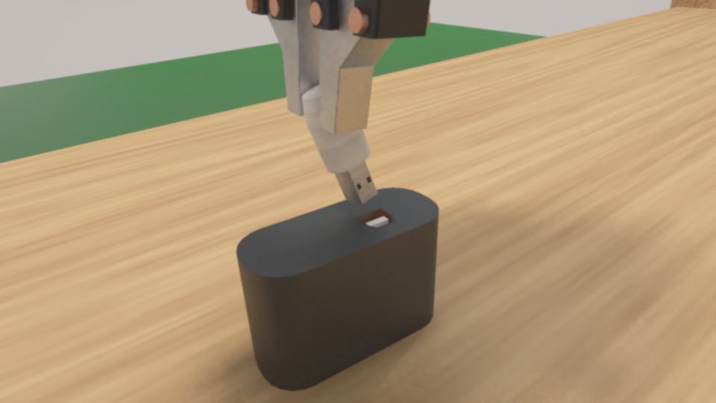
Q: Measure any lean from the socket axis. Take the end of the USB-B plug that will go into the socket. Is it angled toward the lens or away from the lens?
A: Away from the lens

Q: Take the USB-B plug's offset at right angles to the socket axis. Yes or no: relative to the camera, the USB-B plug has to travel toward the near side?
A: Yes

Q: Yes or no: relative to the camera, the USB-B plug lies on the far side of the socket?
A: Yes

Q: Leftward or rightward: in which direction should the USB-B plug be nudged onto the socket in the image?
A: Rightward

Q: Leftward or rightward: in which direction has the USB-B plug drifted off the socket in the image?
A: Leftward

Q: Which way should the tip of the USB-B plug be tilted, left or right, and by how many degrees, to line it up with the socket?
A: Left, 17.3 degrees

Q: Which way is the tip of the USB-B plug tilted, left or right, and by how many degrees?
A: Right, 17.3 degrees
